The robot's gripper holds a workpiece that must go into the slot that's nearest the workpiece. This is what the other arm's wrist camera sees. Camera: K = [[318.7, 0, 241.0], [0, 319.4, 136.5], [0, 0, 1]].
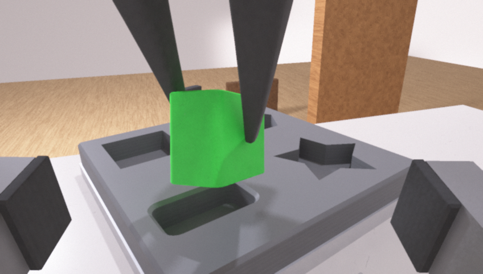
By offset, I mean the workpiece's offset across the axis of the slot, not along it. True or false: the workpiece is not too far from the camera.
True

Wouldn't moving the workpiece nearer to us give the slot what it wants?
No

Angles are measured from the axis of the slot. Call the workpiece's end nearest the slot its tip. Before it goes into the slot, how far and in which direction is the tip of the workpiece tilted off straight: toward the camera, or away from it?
21° toward the camera

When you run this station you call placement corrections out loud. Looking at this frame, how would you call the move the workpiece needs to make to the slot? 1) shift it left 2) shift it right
1

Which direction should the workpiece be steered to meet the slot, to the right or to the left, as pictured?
It should be steered to the left.

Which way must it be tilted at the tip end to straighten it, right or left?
right

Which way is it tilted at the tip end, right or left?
left
